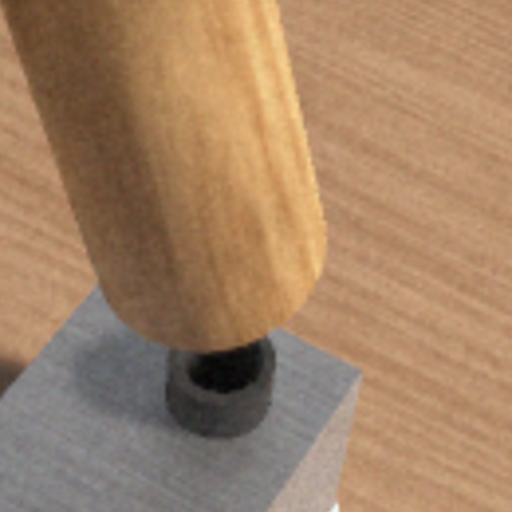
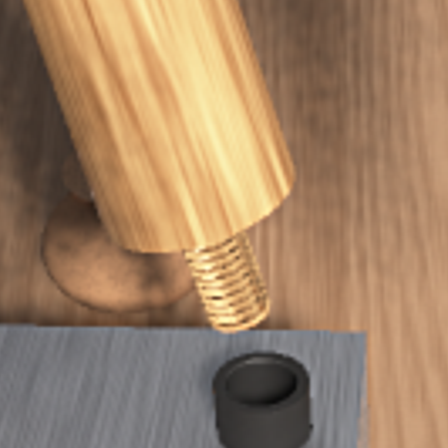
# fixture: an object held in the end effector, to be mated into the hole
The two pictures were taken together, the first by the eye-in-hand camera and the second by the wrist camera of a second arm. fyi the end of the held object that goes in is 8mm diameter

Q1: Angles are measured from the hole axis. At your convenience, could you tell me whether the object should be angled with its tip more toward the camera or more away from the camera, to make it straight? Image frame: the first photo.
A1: Toward

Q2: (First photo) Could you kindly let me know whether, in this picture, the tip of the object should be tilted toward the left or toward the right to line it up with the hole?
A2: The tip should be tilted toward the left.

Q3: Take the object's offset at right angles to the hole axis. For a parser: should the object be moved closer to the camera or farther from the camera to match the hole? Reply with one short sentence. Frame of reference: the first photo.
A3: It should be moved farther from the camera.

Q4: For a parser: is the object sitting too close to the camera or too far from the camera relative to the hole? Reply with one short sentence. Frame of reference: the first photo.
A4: It is too close to the camera.

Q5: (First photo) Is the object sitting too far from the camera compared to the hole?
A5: No
